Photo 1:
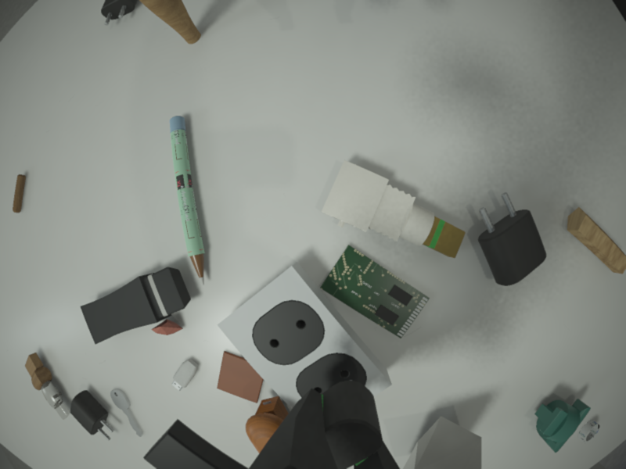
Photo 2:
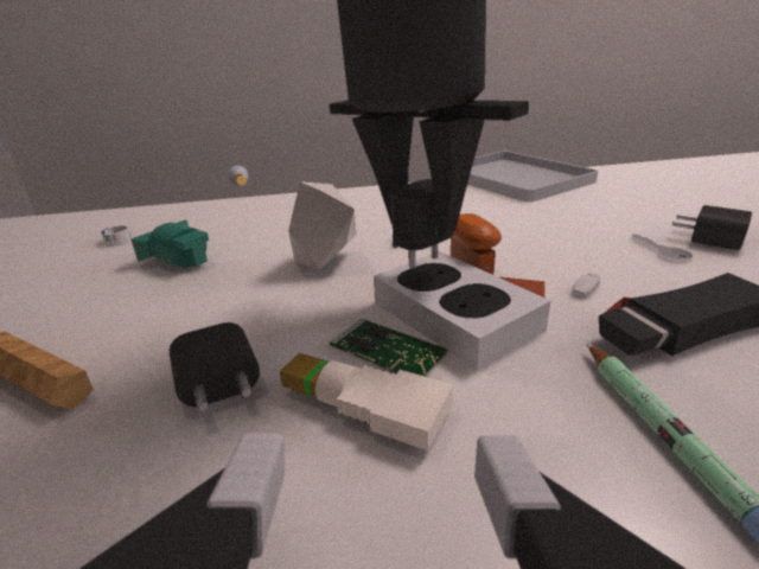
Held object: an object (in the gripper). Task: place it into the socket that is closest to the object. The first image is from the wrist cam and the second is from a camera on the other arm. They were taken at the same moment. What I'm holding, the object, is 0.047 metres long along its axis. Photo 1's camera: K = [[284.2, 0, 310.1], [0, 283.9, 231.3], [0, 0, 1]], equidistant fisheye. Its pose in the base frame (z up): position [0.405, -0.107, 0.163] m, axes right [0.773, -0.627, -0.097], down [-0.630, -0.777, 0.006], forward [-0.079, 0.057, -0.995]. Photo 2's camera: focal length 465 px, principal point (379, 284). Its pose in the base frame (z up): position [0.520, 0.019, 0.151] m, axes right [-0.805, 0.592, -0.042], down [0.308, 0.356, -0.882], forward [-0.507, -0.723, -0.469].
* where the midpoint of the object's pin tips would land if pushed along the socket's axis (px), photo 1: (337, 384)

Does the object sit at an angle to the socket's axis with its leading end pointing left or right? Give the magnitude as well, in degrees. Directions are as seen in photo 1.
1° left
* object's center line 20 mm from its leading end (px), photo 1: (336, 414)

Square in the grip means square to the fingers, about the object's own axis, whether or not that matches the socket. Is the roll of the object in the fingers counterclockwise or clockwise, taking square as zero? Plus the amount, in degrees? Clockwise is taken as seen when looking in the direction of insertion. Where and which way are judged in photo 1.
8° clockwise
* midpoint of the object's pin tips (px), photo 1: (336, 392)
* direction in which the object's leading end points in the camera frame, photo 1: [0.09, -0.01, 1.00]
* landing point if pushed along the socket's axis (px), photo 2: (423, 275)

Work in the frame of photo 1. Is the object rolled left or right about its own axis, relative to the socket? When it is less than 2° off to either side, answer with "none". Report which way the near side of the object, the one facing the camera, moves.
left

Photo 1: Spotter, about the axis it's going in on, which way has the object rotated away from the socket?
Counterclockwise
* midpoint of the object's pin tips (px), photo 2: (423, 262)
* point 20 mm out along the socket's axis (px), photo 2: (429, 246)

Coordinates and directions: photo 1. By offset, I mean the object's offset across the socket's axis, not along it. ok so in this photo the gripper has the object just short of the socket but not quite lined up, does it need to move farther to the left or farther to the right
farther to the left

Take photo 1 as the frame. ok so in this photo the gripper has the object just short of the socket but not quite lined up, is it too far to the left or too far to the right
too far to the right
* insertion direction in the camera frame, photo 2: [0.04, 0.88, 0.47]
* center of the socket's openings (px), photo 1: (331, 382)
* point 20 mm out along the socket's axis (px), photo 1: (329, 402)

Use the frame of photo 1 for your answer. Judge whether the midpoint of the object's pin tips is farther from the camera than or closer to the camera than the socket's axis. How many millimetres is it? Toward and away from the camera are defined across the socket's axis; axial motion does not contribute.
1.0 mm farther

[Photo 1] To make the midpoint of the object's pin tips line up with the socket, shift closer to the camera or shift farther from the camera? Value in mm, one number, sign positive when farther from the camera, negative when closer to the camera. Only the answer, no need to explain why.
-1.0
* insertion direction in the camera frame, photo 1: [0.10, -0.01, 1.00]

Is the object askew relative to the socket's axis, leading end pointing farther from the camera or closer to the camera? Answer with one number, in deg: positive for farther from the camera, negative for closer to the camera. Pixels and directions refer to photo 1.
0

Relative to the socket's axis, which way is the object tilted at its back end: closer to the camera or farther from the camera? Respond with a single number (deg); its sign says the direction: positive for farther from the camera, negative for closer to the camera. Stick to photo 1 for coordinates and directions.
0
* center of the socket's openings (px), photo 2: (429, 276)
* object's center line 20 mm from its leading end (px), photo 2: (423, 231)

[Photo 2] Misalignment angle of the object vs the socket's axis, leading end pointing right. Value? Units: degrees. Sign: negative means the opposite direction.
1

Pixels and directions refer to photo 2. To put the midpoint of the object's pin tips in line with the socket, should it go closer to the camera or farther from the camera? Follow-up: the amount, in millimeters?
0.9 mm closer

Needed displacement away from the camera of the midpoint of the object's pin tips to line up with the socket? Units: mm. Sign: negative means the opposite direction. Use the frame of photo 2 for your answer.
-0.9
